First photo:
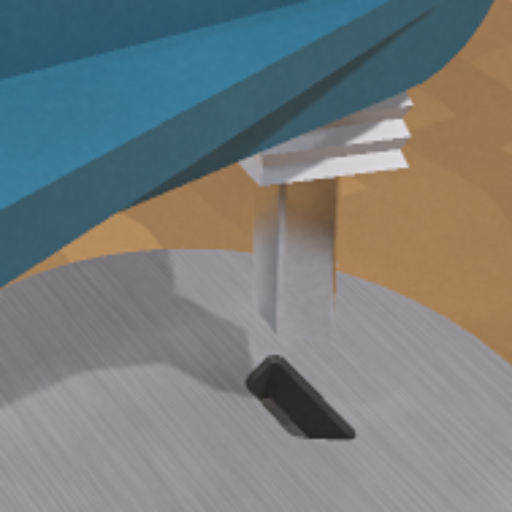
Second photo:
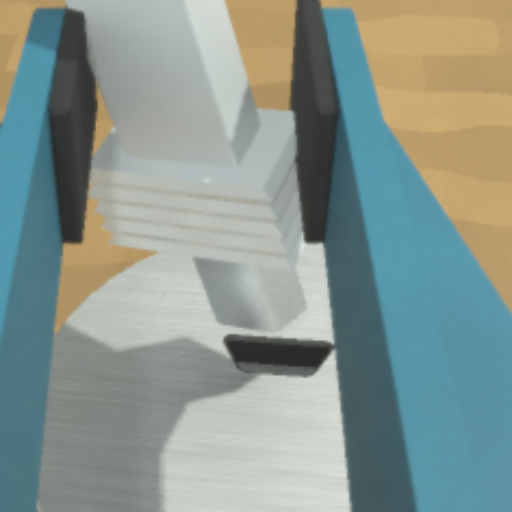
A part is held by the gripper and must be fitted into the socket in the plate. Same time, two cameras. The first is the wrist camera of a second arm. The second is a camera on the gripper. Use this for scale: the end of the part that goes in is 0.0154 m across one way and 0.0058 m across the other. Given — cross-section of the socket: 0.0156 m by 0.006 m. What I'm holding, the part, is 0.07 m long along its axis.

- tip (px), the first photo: x=288, y=317
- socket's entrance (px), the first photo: x=293, y=401
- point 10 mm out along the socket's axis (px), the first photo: x=308, y=332
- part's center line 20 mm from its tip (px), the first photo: x=292, y=143
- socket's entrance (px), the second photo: x=277, y=356
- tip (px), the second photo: x=253, y=314
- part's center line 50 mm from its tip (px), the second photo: x=157, y=39
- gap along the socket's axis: 9 mm
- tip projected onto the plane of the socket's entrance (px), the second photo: x=251, y=354
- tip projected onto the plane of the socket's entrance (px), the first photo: x=274, y=381

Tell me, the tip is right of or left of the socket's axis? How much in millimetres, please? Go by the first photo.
left, 3 mm

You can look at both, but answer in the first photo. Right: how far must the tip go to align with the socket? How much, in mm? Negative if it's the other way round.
3

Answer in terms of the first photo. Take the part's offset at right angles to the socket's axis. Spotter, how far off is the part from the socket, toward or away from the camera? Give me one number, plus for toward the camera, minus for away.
-3 mm

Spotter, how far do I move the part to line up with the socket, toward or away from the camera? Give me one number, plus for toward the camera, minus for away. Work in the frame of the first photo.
+3 mm

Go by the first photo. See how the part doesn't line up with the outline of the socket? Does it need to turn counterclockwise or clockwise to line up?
counterclockwise

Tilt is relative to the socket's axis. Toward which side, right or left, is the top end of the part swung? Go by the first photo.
left

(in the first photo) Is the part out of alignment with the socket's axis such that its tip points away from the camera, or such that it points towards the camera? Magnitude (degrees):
towards, 11°

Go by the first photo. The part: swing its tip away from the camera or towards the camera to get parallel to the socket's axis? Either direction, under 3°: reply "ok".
away
